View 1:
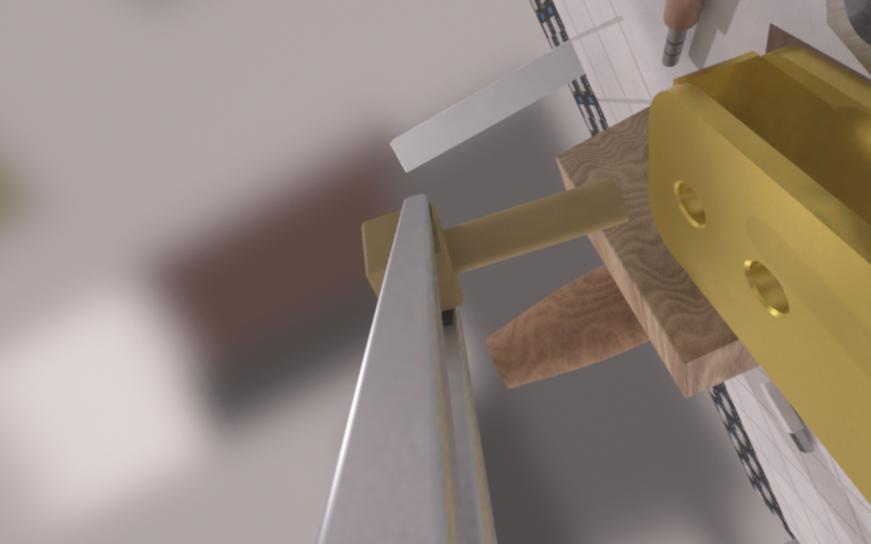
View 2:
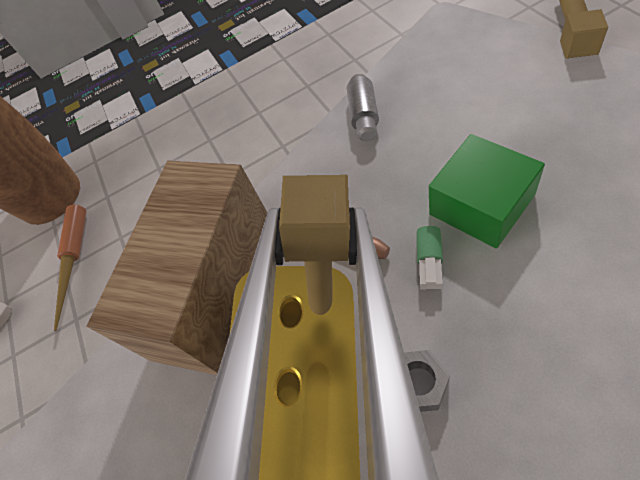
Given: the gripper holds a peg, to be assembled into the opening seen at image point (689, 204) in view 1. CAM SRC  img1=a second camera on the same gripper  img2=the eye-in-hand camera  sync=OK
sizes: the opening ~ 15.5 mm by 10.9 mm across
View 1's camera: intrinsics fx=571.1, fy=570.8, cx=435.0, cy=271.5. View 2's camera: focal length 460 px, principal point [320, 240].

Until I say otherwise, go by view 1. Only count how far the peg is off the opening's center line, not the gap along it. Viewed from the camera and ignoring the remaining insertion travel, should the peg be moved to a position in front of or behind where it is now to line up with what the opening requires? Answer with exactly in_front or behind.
behind
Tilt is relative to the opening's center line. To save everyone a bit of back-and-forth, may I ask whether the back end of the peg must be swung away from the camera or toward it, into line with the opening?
Toward
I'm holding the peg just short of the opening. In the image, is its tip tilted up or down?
Down
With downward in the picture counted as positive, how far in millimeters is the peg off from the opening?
-8 mm
